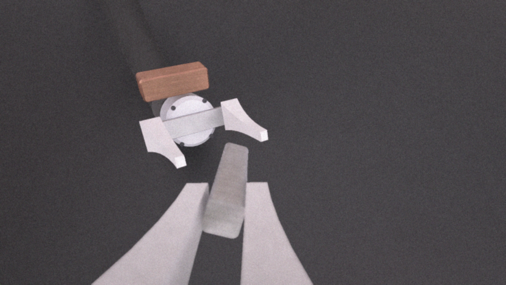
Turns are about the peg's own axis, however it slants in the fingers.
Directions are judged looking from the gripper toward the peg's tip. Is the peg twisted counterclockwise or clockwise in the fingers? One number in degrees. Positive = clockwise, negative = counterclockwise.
16
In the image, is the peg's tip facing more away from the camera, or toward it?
away
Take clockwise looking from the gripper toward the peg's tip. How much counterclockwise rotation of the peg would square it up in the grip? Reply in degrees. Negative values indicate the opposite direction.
16
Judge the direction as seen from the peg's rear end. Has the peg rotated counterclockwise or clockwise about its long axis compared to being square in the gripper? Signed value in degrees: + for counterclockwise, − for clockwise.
-16
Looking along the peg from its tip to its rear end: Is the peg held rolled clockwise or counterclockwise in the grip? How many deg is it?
counterclockwise, 16°
